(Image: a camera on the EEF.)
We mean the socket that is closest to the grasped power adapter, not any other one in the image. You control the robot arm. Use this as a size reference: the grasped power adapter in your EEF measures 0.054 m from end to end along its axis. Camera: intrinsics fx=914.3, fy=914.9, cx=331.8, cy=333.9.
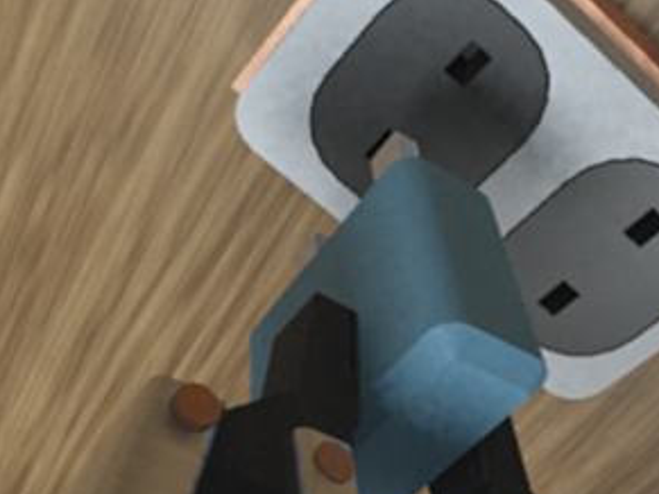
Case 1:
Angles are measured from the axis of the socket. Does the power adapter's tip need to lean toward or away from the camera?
It needs to lean away from the camera.
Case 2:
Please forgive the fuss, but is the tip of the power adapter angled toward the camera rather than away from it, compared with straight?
Yes
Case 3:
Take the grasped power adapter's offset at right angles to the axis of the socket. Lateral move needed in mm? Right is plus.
7.8 mm
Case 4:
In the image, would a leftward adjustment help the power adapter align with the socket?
No
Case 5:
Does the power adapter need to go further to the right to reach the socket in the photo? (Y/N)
Y
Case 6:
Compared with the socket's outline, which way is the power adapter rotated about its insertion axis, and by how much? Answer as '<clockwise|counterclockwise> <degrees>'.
counterclockwise 4
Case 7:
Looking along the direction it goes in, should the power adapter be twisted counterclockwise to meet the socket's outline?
No.
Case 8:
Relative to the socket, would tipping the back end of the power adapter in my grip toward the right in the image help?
No
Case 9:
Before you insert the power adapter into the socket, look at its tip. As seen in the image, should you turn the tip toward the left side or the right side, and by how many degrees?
The right side, 16 degrees
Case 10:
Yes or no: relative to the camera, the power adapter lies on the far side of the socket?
Yes
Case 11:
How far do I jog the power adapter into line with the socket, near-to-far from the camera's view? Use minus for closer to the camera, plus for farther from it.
-7.0 mm
